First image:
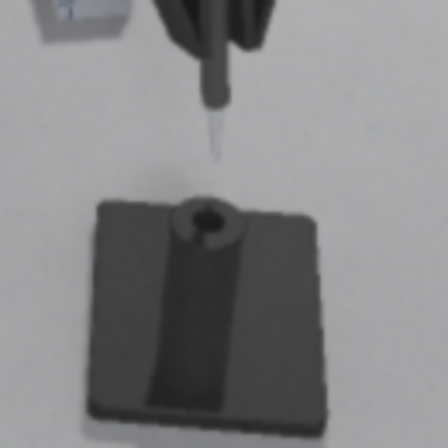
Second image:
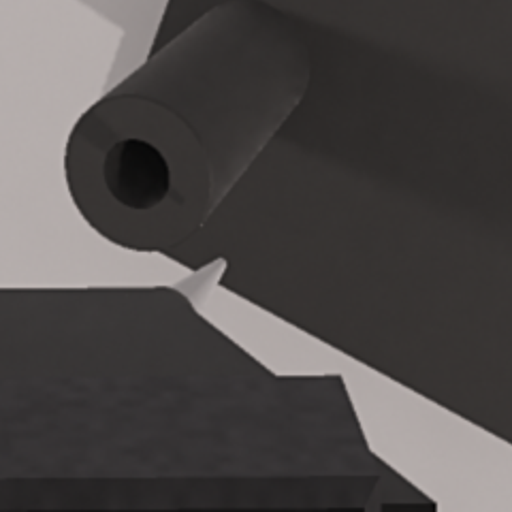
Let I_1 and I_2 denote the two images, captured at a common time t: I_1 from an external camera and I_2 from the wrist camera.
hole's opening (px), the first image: x=208, y=221
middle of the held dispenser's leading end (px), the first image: x=216, y=163
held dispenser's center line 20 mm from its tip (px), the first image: x=215, y=103
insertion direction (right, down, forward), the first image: [-0.01, 0.81, 0.59]
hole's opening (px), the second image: x=136, y=174
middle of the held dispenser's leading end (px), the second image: x=221, y=263
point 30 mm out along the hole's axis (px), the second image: x=39, y=272
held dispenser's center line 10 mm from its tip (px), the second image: x=196, y=289
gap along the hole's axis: 6.8 mm
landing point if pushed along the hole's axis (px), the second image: x=237, y=240
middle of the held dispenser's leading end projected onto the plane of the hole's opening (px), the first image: x=214, y=183
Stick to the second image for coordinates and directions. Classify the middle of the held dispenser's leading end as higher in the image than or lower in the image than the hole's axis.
lower
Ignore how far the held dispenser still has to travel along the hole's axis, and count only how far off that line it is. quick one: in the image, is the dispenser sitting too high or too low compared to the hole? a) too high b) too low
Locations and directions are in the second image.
b
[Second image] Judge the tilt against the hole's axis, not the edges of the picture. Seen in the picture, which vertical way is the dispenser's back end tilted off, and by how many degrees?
Up, 6.1°
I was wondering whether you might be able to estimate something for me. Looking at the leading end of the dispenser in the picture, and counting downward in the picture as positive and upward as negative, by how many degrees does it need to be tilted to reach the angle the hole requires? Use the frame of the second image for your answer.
-6.1°
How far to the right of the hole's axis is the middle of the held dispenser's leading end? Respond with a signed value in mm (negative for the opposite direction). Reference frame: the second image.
+12.6
